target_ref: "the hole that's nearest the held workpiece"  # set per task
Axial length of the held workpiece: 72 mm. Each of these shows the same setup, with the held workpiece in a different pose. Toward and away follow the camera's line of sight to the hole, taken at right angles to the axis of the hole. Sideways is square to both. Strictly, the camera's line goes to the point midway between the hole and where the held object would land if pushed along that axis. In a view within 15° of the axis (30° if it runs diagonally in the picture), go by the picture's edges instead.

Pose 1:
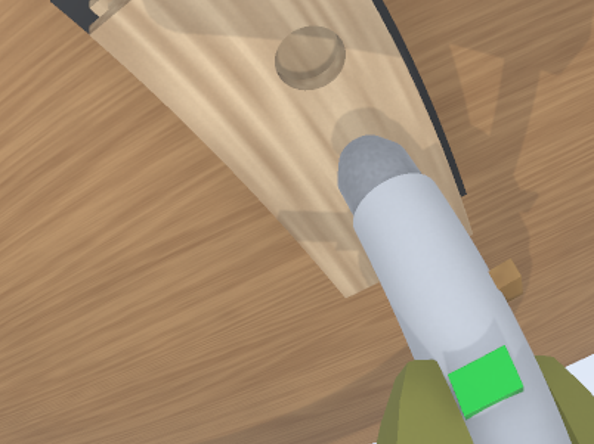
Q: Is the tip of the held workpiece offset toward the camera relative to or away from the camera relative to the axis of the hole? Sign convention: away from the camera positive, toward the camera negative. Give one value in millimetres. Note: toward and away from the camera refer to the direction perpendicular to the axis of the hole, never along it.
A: 12
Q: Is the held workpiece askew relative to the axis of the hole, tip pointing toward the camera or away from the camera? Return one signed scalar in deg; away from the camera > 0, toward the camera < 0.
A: -4
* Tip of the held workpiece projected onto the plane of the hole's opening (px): (330, 100)

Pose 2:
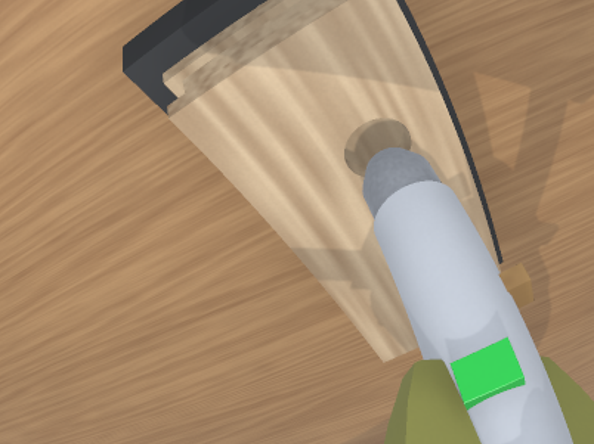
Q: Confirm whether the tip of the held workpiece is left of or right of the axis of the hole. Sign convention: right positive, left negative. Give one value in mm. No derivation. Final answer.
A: 0
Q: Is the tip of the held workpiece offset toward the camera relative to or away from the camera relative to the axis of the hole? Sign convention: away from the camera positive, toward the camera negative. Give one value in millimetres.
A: 0
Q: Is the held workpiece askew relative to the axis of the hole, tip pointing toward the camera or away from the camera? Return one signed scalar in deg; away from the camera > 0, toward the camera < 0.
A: 0
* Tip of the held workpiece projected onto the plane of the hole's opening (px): (378, 148)

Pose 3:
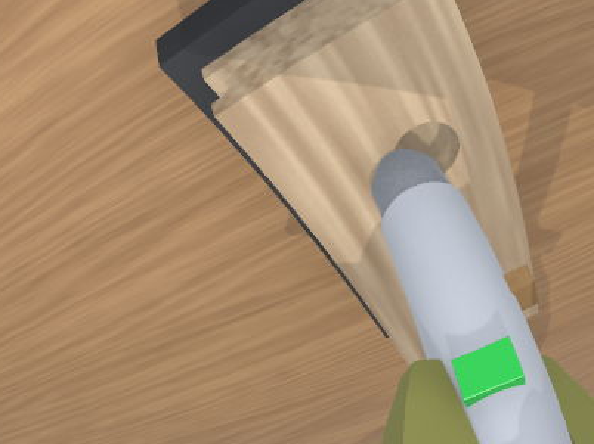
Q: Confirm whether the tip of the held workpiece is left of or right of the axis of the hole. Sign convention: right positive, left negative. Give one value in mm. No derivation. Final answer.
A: -7
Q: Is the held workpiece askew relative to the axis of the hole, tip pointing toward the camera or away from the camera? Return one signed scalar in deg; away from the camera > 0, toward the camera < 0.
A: 2
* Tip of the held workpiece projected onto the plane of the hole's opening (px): (398, 168)

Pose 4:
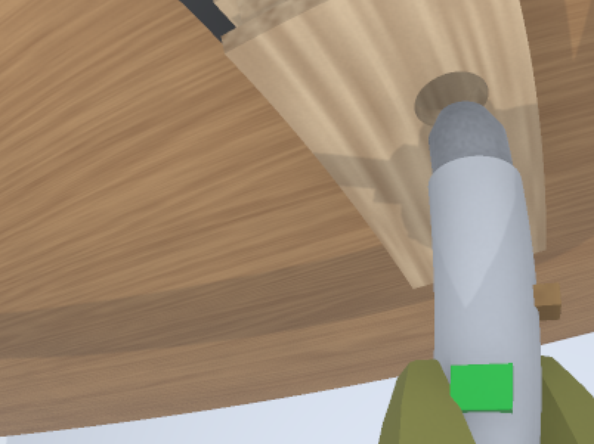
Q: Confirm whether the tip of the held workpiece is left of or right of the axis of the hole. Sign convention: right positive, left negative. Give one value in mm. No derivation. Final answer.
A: 1
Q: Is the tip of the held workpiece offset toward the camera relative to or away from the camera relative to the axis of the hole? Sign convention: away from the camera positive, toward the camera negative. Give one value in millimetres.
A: 2
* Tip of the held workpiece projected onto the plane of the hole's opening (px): (457, 106)

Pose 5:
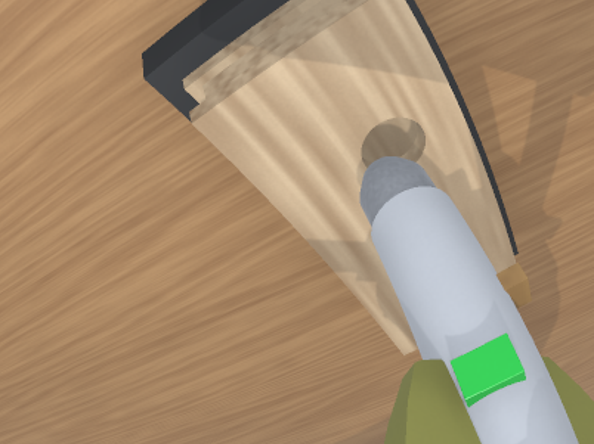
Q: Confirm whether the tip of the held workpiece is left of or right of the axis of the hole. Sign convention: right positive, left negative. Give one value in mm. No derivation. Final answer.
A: -5
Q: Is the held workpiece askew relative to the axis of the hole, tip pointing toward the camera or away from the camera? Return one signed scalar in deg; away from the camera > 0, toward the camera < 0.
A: 2
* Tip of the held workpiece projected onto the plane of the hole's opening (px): (372, 152)

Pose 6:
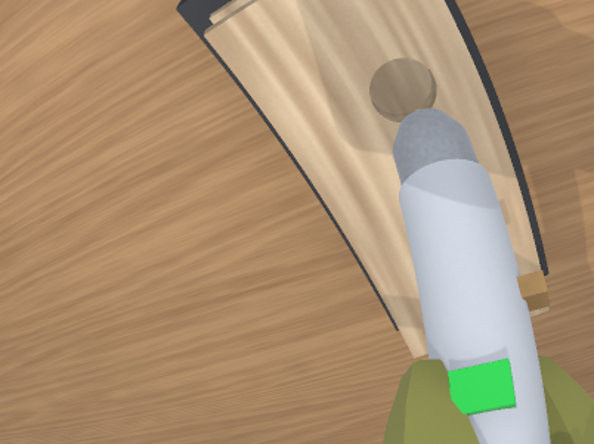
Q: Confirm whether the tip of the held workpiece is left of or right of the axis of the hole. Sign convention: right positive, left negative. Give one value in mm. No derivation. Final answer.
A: 0
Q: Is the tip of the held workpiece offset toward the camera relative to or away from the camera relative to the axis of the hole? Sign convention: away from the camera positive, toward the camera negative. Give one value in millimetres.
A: 0
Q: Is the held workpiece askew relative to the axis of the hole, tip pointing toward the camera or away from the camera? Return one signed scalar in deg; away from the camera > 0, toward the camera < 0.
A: -21
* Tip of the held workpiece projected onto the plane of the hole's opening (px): (403, 90)

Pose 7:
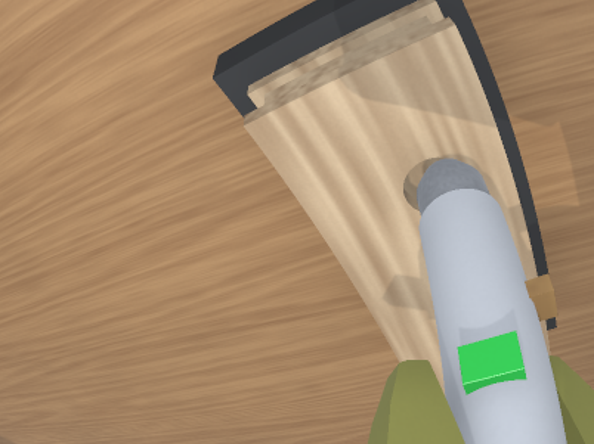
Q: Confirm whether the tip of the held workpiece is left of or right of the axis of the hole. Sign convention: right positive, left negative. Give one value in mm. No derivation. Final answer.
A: 3
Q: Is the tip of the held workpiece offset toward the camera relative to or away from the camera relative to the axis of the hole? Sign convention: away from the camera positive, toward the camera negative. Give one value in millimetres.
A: -4
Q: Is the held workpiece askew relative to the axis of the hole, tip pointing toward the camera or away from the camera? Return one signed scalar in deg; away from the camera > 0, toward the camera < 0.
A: 0
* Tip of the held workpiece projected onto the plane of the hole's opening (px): (443, 170)

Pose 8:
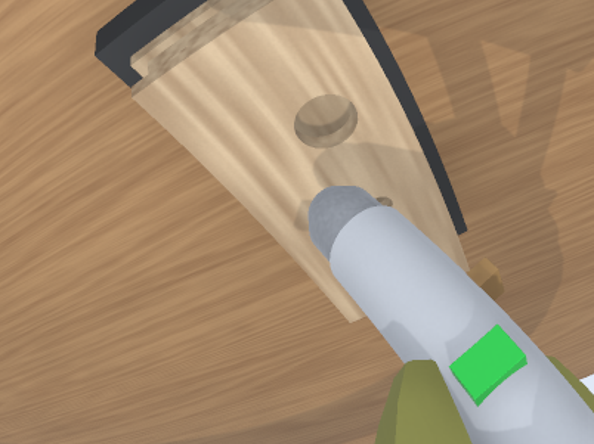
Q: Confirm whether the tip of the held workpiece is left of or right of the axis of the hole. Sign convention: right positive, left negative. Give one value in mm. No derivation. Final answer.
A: -7
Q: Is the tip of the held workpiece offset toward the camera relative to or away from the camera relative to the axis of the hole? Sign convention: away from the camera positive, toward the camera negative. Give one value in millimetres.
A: 2
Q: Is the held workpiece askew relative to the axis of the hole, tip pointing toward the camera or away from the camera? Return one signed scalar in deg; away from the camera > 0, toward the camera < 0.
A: 7
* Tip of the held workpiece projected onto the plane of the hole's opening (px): (303, 138)
